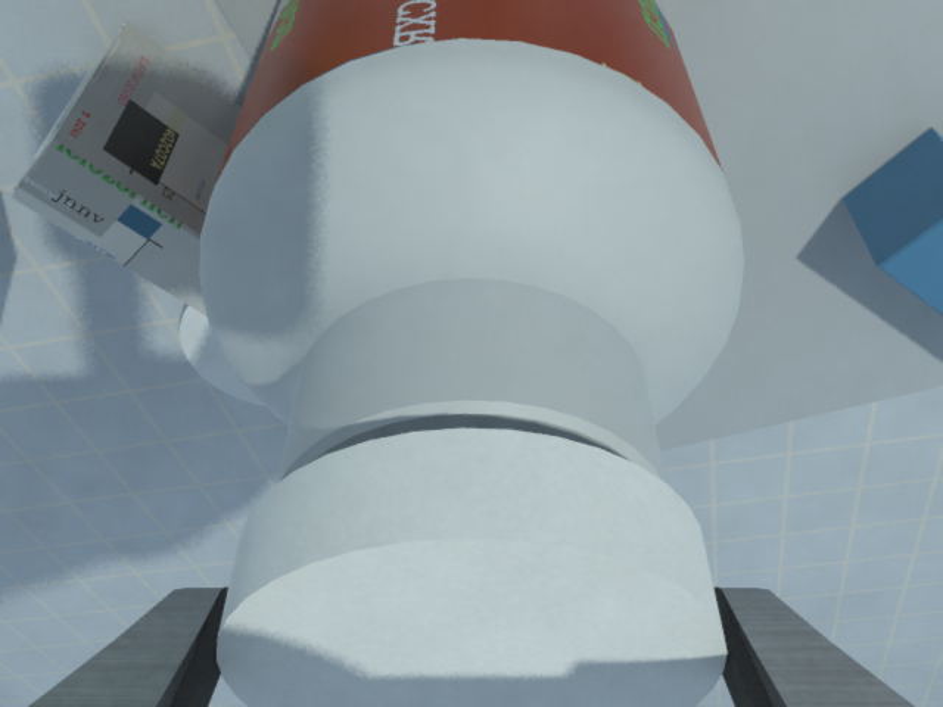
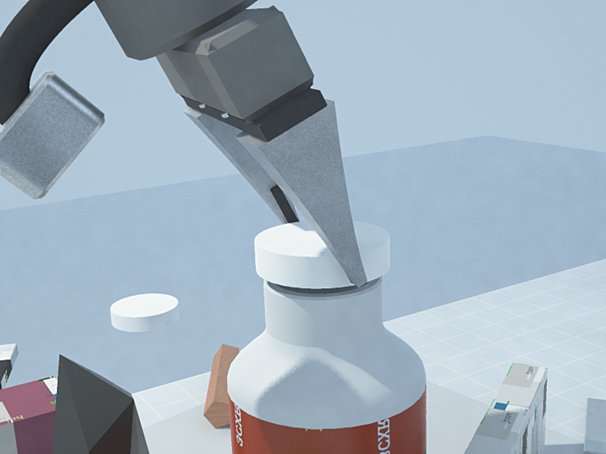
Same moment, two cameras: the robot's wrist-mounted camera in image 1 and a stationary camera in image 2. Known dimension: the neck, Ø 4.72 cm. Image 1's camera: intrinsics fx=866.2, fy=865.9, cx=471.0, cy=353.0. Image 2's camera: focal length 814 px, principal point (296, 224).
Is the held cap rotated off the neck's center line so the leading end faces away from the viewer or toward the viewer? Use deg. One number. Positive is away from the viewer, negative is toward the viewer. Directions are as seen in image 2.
0
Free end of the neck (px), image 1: (471, 536)
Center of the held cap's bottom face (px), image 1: (471, 572)
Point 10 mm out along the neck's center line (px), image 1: (471, 614)
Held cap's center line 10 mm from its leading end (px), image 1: (471, 654)
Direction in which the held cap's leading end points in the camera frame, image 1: [0.00, -0.71, 0.70]
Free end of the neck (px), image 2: (322, 277)
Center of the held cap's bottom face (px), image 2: (322, 266)
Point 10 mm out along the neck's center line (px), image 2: (321, 253)
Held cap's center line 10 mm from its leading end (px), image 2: (322, 242)
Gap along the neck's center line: 5 mm
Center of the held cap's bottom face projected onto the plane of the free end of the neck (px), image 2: (323, 277)
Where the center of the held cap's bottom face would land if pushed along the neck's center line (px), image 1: (471, 538)
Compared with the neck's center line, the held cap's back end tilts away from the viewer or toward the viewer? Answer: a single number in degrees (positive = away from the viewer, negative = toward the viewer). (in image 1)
0
